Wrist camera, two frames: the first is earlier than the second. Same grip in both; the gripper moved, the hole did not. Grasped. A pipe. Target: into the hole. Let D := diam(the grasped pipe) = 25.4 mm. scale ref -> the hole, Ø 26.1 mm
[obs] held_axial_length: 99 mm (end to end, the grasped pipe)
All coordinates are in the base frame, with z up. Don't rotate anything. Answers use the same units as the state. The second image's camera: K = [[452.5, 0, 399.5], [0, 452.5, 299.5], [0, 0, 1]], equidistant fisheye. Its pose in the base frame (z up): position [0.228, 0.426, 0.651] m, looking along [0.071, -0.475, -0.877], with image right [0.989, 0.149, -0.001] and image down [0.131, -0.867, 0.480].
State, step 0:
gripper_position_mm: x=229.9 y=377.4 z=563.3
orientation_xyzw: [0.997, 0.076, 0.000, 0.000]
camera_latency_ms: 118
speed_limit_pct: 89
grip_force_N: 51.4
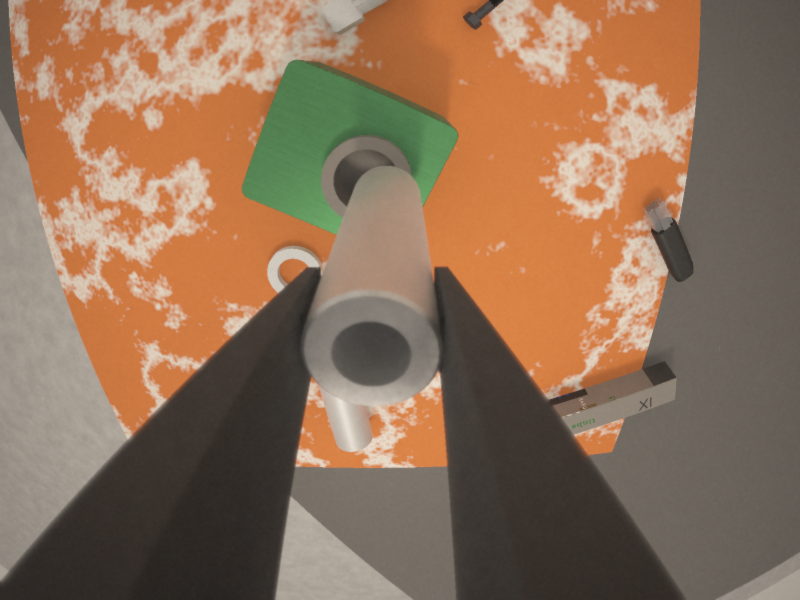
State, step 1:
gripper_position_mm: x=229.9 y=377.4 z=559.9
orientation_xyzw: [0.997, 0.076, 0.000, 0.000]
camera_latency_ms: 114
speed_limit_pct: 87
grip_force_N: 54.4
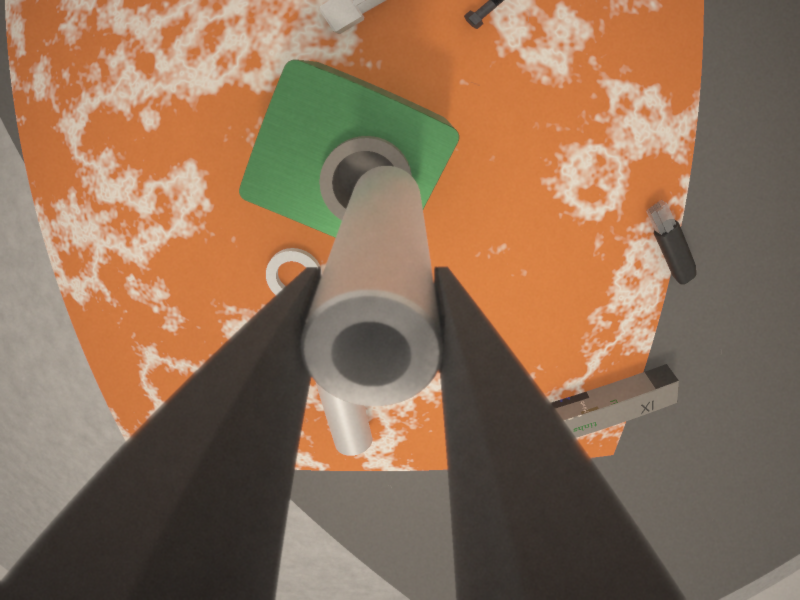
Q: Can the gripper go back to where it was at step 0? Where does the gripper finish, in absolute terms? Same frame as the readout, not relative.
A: x=229.9 y=377.4 z=563.3

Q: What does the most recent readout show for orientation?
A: [0.997, 0.076, 0.000, 0.000]

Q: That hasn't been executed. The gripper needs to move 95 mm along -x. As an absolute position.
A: x=134.9 y=377.4 z=559.9
